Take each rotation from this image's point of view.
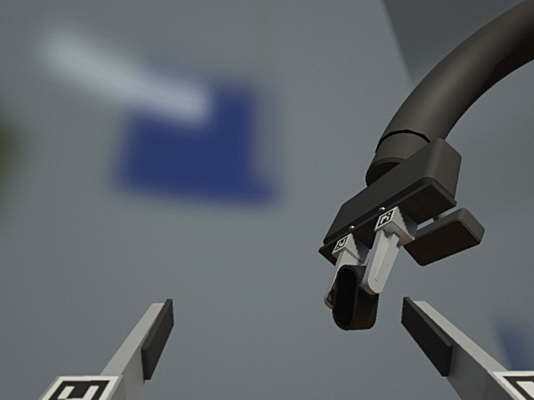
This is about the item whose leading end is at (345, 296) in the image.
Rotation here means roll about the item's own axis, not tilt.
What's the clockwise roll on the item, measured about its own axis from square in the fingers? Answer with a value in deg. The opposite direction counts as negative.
30
